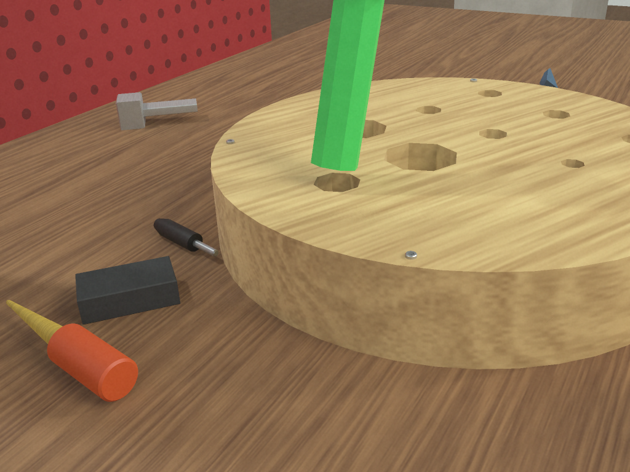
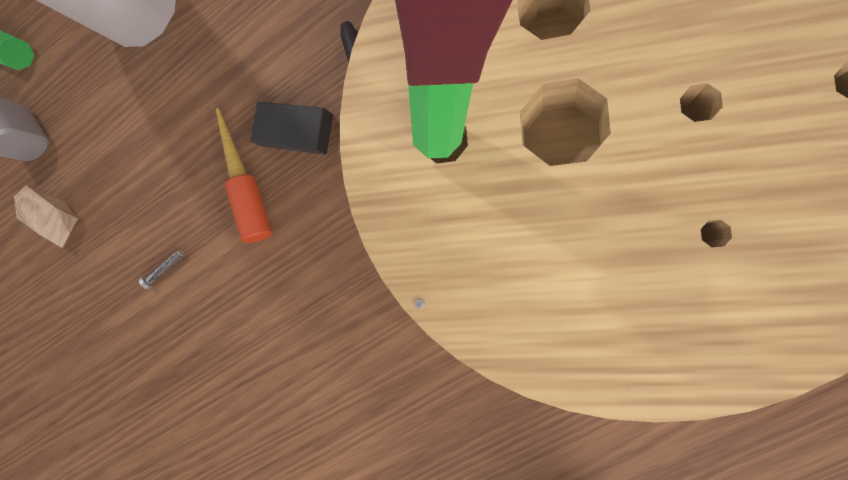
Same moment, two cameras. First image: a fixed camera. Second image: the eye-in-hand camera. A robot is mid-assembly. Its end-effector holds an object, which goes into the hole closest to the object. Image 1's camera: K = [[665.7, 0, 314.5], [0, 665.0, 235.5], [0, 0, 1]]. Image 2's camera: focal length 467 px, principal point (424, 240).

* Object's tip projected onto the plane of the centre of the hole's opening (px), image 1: (334, 182)
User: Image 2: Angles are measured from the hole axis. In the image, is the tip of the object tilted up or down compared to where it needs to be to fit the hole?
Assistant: down
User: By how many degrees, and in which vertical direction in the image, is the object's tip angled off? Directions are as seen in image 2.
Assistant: 6° down
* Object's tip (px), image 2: (436, 134)
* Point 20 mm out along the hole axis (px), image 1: (336, 143)
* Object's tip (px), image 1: (334, 165)
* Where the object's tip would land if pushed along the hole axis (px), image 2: (441, 140)
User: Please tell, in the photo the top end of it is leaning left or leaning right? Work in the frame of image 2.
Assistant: right
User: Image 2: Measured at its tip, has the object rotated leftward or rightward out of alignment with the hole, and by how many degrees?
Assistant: Leftward, 14°
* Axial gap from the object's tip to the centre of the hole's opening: 9.2 mm
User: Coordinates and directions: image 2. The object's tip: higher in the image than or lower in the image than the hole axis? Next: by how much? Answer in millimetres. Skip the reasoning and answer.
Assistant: Lower, 0.2 mm
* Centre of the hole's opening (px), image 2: (444, 139)
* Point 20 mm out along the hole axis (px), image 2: (434, 127)
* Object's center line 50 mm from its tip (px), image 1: (350, 58)
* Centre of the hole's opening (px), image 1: (337, 182)
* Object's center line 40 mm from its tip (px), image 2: (438, 93)
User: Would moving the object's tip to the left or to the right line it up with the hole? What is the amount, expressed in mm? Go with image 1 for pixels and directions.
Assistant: Right, 1.2 mm
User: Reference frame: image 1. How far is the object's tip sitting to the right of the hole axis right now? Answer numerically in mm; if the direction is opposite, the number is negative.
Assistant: -1.2
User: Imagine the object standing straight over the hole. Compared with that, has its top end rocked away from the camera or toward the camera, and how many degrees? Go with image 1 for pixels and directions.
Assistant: Away from the camera, 12 degrees.
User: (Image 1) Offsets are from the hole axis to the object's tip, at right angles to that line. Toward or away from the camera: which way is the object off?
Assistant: Toward the camera
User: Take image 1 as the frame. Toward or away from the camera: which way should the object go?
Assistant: Away from the camera
